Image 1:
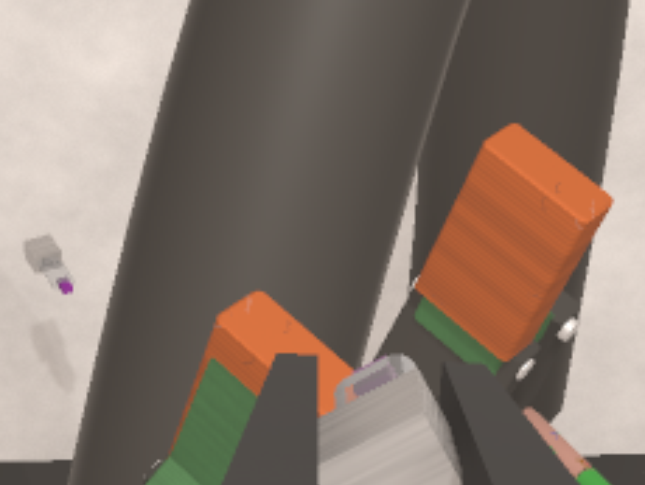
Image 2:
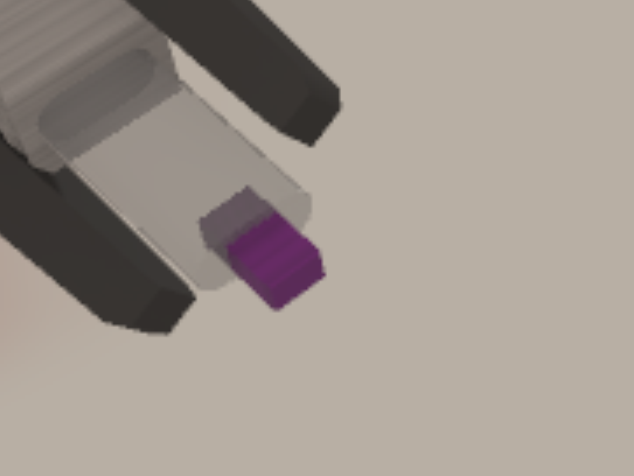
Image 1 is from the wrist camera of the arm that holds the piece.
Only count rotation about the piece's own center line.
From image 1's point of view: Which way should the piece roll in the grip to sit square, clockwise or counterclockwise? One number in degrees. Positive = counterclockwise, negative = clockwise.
-32
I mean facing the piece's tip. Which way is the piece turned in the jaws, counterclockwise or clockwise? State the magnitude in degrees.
Clockwise, 32°
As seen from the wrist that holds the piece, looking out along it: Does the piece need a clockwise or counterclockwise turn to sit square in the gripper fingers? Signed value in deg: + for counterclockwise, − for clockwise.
-32
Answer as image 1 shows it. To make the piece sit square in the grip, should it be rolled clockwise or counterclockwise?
Clockwise
